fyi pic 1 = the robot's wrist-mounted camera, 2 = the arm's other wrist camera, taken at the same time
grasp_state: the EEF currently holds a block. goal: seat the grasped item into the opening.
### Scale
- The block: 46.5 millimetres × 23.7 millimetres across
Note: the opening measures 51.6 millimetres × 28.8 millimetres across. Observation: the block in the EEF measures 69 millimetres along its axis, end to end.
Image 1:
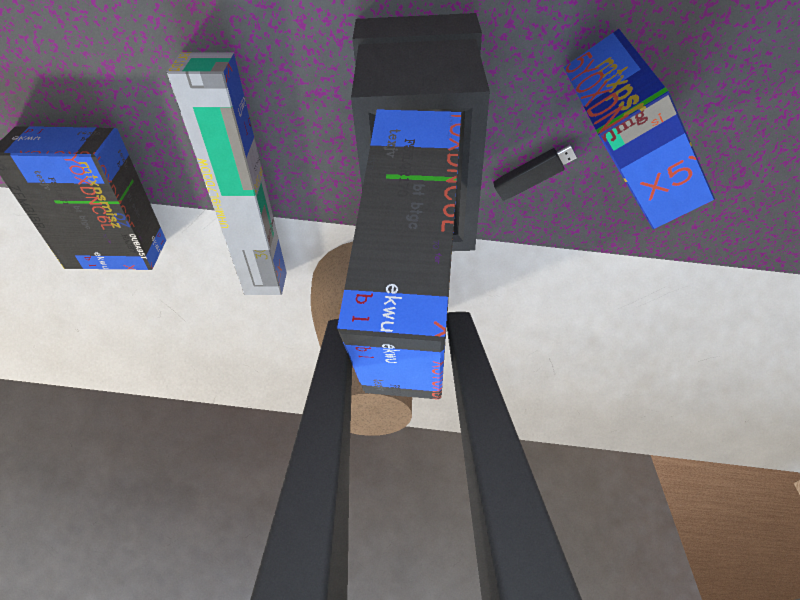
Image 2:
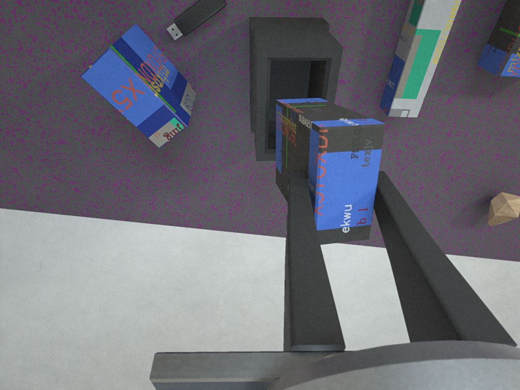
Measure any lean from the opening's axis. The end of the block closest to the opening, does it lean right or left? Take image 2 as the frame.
It leans left.

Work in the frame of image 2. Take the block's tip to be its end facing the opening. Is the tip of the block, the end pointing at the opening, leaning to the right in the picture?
No

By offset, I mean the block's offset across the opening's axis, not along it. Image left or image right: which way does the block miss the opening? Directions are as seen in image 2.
Image left

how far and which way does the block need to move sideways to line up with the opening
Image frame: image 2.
4 mm right

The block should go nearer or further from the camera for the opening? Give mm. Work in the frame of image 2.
Nearer, 13 mm.

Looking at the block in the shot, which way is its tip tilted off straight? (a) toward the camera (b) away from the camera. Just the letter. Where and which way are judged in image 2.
b
